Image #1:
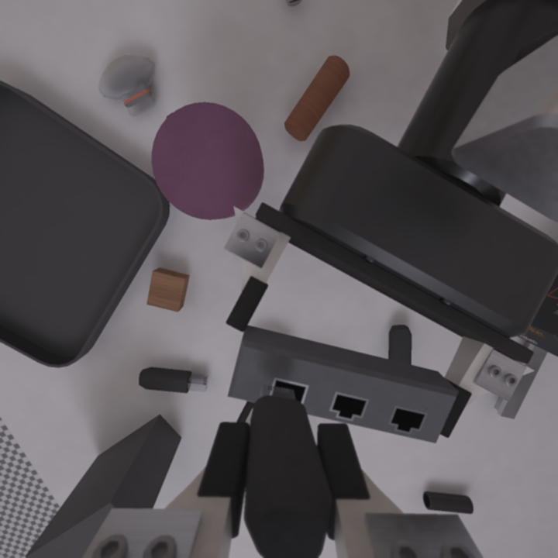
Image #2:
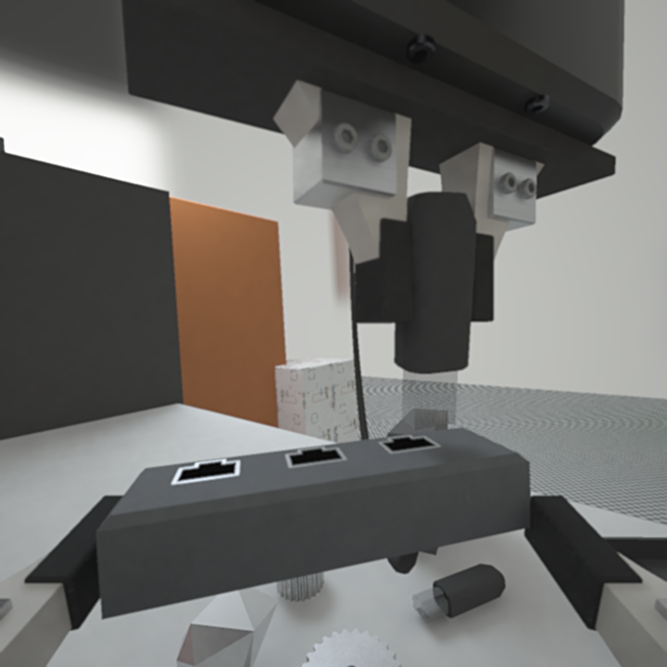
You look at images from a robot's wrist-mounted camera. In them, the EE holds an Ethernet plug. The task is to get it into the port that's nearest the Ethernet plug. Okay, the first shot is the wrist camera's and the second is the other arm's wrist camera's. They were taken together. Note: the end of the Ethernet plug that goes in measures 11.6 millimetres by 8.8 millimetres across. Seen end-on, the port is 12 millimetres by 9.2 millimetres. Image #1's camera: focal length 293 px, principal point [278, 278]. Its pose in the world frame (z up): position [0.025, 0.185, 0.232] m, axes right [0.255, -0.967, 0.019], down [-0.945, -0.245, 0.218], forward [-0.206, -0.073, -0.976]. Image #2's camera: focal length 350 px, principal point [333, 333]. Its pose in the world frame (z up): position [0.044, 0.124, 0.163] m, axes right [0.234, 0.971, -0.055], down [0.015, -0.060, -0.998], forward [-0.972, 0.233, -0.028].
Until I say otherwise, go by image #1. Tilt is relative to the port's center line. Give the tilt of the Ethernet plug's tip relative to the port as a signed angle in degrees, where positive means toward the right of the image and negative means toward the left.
-3°

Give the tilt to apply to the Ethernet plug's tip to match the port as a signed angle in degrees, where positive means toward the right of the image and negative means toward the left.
+3°

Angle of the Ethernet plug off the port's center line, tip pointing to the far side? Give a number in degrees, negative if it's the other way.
9

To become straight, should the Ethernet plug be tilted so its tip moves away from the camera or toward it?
It should be tilted so its tip moves toward the camera.

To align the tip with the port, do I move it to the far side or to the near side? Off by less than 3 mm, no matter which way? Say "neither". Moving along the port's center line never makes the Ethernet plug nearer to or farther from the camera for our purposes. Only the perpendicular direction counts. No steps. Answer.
neither

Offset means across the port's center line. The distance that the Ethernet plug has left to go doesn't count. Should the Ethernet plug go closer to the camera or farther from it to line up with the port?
Farther

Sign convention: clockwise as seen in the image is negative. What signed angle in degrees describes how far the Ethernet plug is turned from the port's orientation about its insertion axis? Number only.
3

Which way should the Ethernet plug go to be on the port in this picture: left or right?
right

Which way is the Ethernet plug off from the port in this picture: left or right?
left

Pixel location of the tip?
[276, 395]

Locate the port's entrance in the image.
[288, 391]

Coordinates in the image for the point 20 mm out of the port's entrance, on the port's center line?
[291, 428]

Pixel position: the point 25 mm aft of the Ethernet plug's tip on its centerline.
[280, 435]

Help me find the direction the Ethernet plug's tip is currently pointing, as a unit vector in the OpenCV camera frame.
[-0.06, -0.06, 1.00]

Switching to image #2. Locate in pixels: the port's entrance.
[408, 444]

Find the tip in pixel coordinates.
[428, 421]

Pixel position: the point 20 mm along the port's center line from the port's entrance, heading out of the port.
[405, 367]

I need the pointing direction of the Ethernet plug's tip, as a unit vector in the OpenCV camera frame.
[0.02, 0.98, 0.19]

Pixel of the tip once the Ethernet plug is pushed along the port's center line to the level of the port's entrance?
[428, 442]

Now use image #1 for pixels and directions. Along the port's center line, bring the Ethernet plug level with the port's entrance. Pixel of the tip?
[276, 386]

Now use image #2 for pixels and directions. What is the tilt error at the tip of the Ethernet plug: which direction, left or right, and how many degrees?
Left, 4°

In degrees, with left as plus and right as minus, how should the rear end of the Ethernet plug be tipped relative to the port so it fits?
+4°

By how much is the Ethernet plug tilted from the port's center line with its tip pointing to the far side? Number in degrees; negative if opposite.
9

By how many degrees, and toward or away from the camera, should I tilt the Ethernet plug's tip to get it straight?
9 degrees, toward the camera.
